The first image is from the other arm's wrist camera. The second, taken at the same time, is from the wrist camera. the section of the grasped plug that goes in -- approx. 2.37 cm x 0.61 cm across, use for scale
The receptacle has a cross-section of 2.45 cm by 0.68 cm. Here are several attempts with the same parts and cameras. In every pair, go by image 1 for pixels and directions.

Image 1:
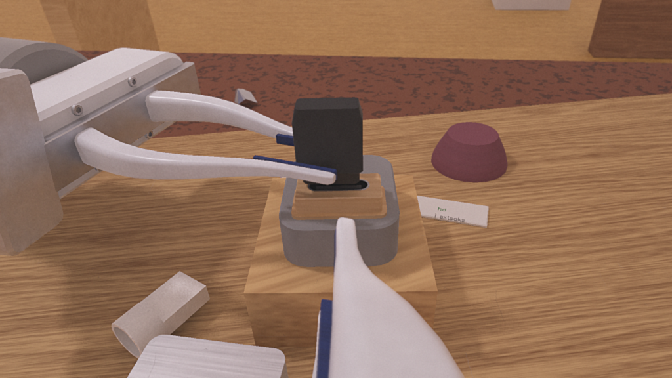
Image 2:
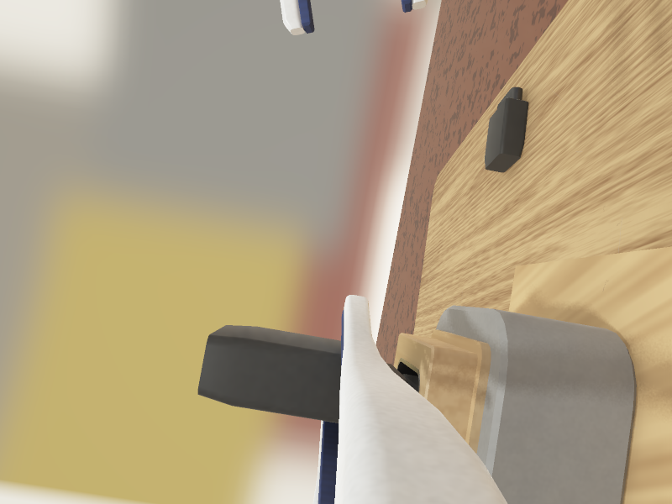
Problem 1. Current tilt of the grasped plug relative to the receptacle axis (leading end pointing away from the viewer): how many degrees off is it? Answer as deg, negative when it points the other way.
0
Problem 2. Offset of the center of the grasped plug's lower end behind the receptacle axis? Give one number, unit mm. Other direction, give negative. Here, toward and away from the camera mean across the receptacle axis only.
0.6
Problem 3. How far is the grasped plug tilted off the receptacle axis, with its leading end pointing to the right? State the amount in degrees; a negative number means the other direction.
0
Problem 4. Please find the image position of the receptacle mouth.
[338, 185]

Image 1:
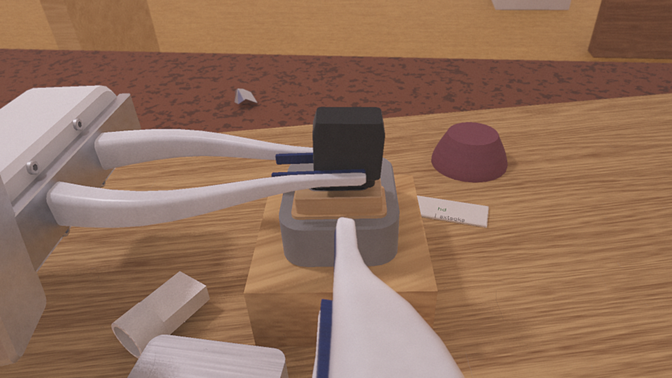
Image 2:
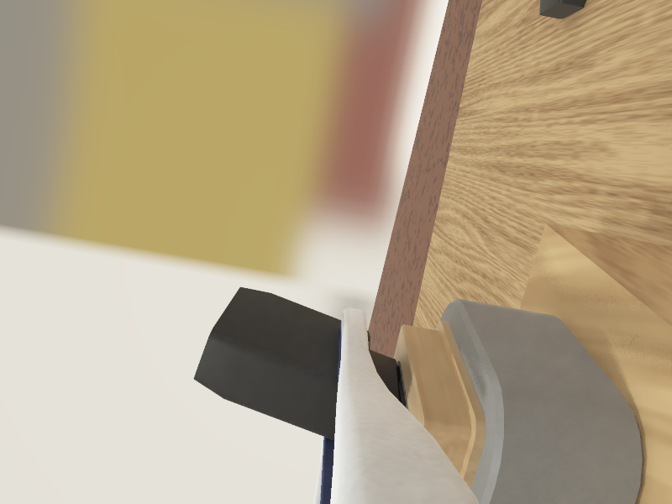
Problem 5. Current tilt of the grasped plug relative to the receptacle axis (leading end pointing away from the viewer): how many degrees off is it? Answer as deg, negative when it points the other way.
11
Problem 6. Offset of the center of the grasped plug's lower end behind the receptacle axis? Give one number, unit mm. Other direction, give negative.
-0.2
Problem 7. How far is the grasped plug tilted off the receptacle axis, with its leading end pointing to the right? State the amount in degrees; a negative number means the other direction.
-3
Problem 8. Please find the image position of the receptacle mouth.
[338, 185]
